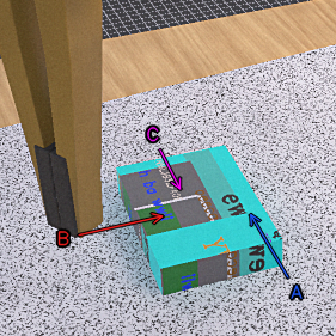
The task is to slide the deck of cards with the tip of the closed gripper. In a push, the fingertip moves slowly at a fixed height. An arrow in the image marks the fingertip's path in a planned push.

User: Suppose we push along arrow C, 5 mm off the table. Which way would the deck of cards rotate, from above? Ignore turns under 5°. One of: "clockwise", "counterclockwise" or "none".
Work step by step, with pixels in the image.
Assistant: The push goes from [159, 149] to [180, 188].
In the image, it goes mostly down.
The center of mass is at [196, 214]. Projected to the push's height, it's at [196, 220].
The push's line passes through the center of mass.
Pushing down, through the center of mass, slides it with almost no turn.
Answer: none
